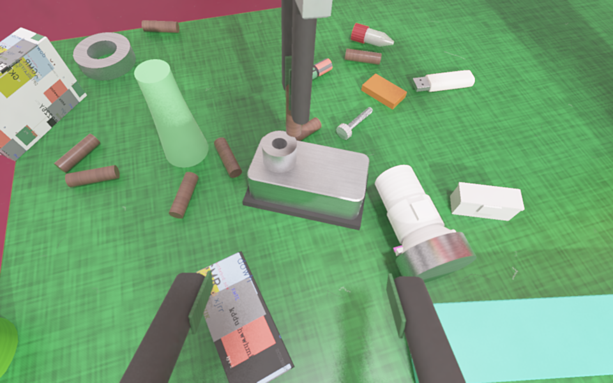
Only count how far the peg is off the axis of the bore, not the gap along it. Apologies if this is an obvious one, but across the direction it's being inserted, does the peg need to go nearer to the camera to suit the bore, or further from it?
nearer
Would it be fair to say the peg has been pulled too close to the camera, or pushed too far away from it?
pushed
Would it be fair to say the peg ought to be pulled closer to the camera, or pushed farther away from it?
pulled
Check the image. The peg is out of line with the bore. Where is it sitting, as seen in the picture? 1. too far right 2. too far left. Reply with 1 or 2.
1
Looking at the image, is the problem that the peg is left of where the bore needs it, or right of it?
It's right of it.
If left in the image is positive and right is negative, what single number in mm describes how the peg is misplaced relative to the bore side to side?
-8.8 mm
